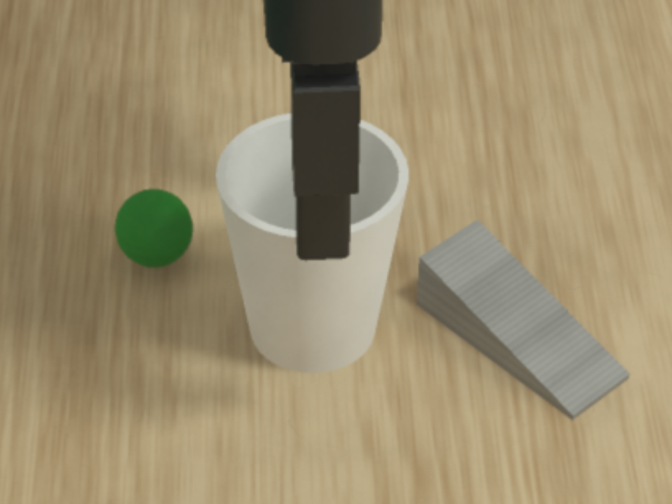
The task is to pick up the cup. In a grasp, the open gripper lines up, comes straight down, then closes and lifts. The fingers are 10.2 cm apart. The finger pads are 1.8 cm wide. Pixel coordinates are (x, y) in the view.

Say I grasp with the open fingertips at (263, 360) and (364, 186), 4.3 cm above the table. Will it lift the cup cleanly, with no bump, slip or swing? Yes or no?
Yes
